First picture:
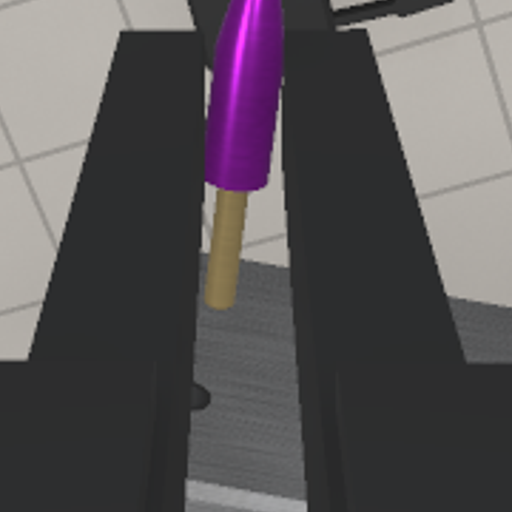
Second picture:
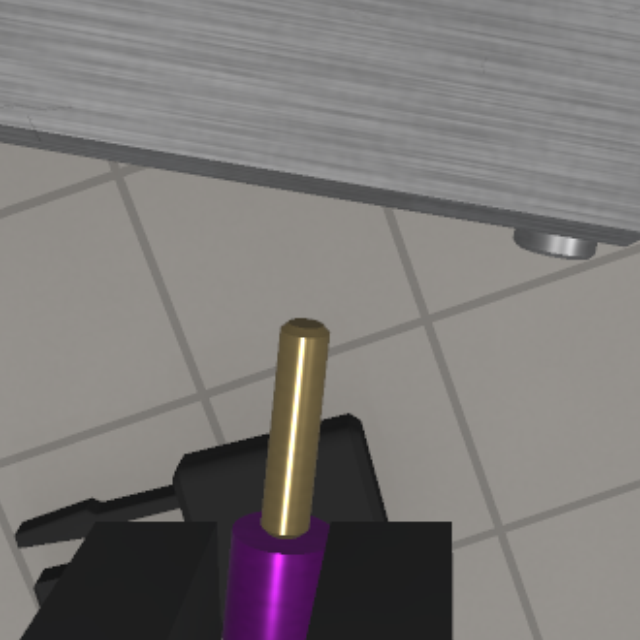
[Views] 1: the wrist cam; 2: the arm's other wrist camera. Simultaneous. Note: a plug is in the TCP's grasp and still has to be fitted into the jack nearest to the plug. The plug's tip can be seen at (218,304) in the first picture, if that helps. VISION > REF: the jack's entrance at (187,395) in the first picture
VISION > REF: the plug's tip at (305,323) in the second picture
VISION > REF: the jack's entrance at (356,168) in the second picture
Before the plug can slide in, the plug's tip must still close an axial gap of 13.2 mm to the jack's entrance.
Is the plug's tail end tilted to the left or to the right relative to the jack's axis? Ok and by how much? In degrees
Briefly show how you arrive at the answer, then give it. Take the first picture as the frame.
Tip at (218,304)
30 mm back along its center line: (245,87)
If it were straight, that would be at (258,92)
The difference has a component of 13.9 px to the left
At about 8.25 px/mm, that's 13.9 / 8.25 = 1.7 mm
Its tail end leans asin(1.7 / 30) = 3° that way, so its tip points to the right
Answer: 3° left
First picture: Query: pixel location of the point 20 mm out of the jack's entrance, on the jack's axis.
(211,264)
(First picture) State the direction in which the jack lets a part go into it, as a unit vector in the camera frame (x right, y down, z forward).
[-0.16, 0.93, 0.33]
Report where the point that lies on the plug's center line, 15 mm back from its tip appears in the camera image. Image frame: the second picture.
(287,498)
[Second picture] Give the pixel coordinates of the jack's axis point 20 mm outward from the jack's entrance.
(315,415)
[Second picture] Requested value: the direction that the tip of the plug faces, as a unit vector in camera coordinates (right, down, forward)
[0.12, -0.96, -0.24]
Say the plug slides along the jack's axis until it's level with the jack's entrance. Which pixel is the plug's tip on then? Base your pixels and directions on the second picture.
(332,160)
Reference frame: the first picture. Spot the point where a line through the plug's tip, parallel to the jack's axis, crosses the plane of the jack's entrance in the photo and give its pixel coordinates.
(202,389)
